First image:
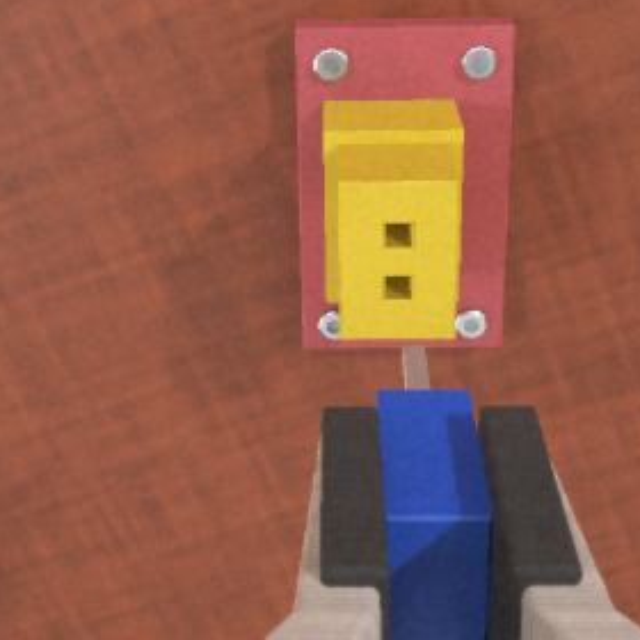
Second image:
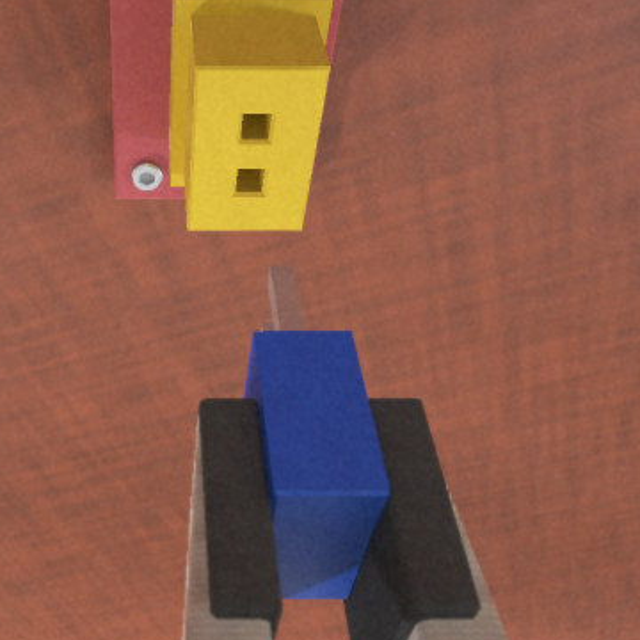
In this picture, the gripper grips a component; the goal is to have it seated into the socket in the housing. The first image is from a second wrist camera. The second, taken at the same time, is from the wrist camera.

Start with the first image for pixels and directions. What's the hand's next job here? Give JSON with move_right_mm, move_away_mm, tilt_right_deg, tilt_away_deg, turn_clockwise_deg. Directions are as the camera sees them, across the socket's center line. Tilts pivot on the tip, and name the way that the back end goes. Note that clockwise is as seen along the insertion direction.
{"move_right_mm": 0.0, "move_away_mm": 0.0, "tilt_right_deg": 0, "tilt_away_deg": 0, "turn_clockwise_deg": 0}
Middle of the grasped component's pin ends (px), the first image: (413, 385)
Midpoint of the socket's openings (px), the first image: (398, 263)
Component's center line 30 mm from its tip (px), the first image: (435, 587)
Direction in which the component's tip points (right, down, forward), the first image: [0.02, -0.33, 0.94]
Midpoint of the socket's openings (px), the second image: (253, 156)
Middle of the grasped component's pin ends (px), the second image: (275, 302)
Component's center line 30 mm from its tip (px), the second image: (313, 538)
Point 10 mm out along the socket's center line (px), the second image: (260, 201)
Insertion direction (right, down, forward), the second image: [0.00, -0.75, 0.66]
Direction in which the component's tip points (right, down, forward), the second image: [-0.01, -0.75, 0.66]
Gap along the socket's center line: 28.5 mm
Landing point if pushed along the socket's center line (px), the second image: (253, 156)
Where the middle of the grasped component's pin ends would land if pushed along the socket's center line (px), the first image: (398, 263)
